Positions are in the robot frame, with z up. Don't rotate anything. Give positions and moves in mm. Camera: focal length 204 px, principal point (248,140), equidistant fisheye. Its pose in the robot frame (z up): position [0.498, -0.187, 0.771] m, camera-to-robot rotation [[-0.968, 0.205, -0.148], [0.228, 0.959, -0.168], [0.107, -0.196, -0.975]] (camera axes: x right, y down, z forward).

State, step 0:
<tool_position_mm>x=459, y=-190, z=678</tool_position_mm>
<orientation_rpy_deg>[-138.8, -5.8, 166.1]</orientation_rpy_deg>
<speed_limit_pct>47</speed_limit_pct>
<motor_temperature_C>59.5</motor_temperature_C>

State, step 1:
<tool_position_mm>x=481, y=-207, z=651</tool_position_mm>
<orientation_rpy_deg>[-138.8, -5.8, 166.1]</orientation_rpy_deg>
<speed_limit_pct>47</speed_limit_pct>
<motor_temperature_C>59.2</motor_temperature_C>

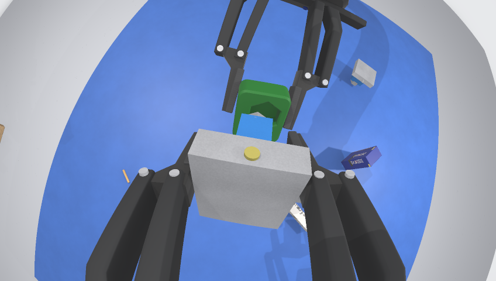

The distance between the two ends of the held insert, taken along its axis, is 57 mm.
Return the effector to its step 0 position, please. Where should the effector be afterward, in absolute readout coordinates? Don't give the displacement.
x=459, y=-190, z=678

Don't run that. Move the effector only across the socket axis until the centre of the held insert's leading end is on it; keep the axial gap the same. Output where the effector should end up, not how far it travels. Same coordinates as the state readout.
x=475, y=-205, z=651

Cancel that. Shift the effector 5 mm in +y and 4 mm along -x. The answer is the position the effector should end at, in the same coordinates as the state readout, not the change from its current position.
x=477, y=-202, z=651
